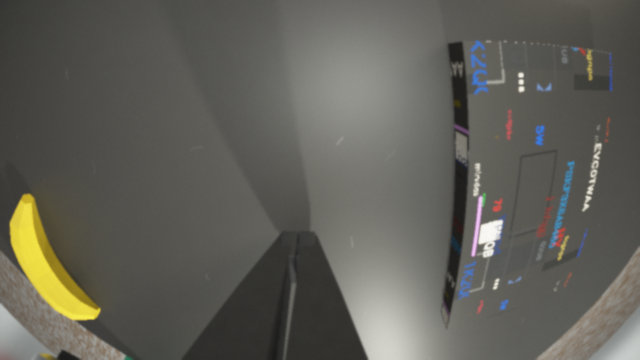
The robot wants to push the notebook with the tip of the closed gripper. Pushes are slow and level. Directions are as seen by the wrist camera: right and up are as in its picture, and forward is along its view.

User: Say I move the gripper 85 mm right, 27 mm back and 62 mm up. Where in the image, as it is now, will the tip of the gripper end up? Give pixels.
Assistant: (510, 94)

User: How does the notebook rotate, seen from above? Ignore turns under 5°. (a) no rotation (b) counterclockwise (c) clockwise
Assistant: c

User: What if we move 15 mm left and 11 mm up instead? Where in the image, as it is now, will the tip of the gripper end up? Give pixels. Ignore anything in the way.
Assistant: (264, 219)

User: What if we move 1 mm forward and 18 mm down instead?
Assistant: (300, 282)

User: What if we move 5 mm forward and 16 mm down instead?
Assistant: (300, 274)
